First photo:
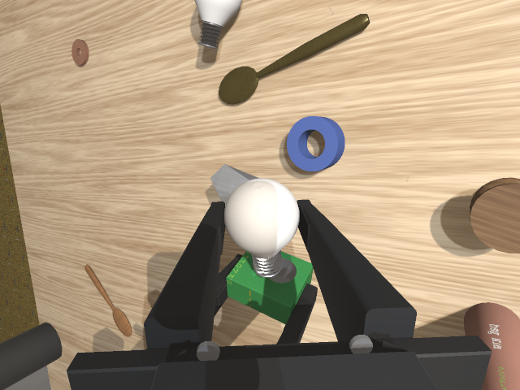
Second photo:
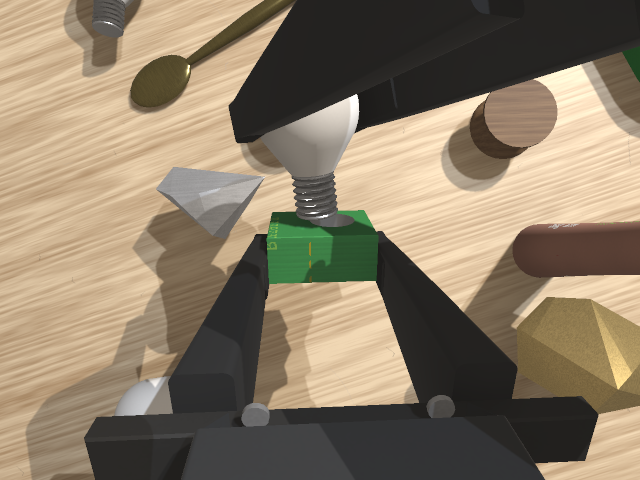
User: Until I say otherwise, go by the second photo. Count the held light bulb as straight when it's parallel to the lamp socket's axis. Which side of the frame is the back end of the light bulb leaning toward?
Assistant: Left
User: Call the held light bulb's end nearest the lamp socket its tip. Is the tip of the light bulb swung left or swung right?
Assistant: It's swung right.
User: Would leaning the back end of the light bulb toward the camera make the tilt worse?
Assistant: Yes
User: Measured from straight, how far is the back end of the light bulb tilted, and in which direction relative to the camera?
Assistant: 2.4°, toward the camera
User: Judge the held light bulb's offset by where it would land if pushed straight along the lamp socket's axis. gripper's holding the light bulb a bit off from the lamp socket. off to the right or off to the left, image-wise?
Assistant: to the left
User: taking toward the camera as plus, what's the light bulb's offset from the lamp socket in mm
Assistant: +5.1 mm
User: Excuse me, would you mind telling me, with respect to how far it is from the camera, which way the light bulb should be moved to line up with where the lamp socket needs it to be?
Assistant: Farther from the camera
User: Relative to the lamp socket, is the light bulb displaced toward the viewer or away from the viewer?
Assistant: Toward the viewer
